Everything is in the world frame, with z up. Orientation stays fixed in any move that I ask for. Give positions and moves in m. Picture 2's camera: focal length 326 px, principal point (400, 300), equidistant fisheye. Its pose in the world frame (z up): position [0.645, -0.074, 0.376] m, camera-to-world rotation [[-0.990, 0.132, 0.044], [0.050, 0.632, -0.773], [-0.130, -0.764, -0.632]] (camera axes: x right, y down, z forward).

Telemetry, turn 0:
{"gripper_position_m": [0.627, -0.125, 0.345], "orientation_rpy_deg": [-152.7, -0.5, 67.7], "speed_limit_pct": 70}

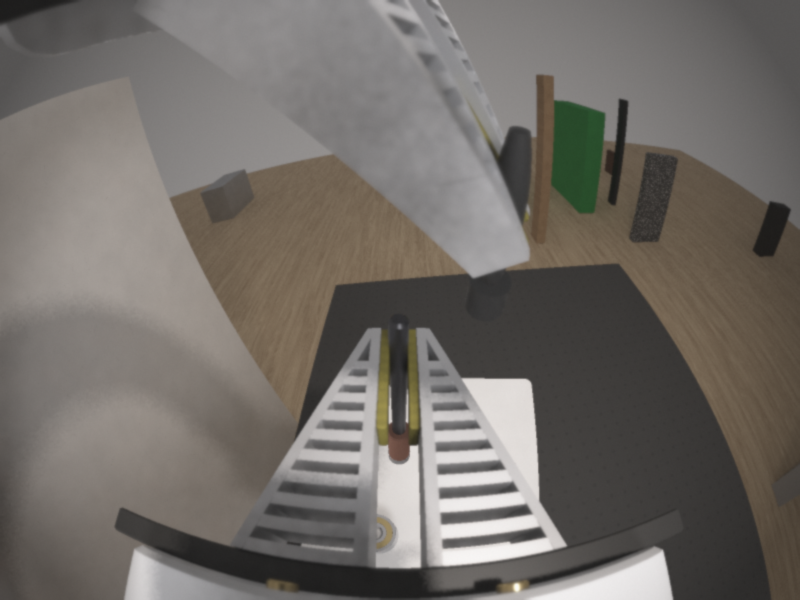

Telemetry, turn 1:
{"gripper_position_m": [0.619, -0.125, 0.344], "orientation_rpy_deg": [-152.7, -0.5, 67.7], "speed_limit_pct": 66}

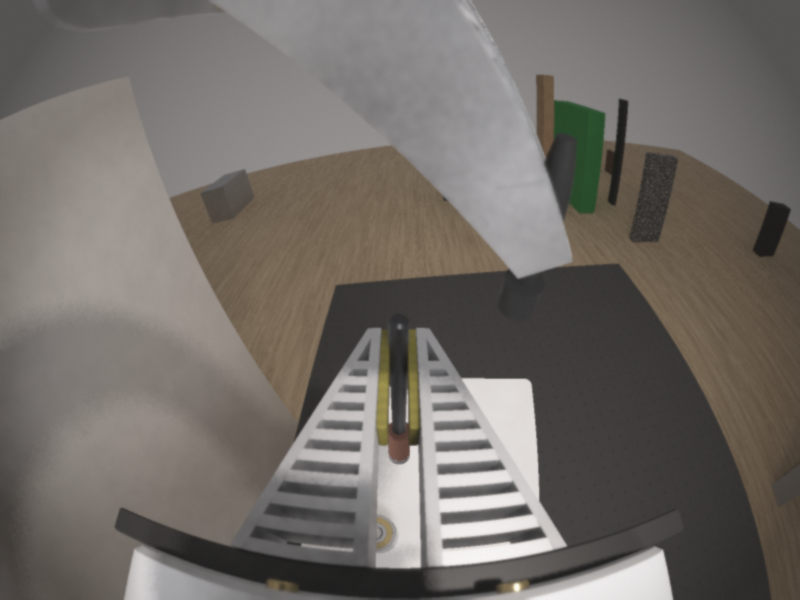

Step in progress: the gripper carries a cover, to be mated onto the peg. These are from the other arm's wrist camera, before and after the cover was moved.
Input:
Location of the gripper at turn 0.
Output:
[0.627, -0.125, 0.345]
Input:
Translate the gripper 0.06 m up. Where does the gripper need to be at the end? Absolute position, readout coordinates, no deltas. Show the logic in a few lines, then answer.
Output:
Now at [0.619, -0.125, 0.344]
Move by [0.000, 0.000, 0.060]
x: 0.619 + 0.000 = 0.619
y: -0.125 + 0.000 = -0.125
z: 0.344 + 0.060 = 0.404
Final answer: [0.619, -0.125, 0.404]
